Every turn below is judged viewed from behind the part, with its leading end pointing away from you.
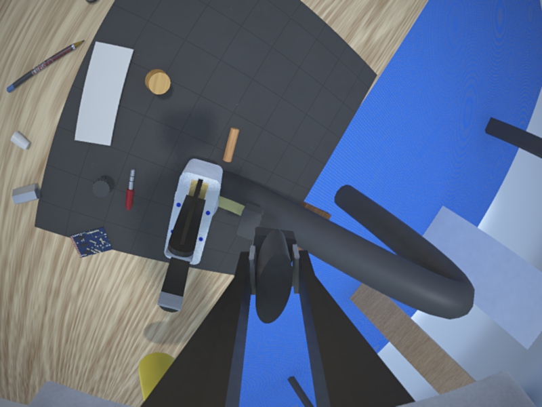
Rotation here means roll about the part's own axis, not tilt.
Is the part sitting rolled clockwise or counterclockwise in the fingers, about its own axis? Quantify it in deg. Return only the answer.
10.6° clockwise
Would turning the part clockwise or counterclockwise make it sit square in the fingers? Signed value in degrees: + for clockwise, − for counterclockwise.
-10.6
